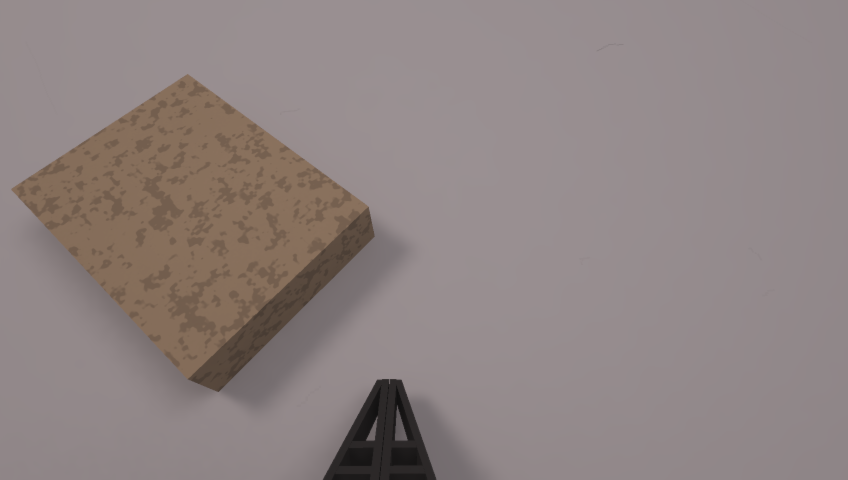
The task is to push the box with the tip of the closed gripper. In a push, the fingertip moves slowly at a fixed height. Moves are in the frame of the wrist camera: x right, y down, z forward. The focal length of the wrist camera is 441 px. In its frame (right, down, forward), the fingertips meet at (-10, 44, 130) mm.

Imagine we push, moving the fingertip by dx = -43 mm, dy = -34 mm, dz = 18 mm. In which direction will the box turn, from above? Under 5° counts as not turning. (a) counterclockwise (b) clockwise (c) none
c
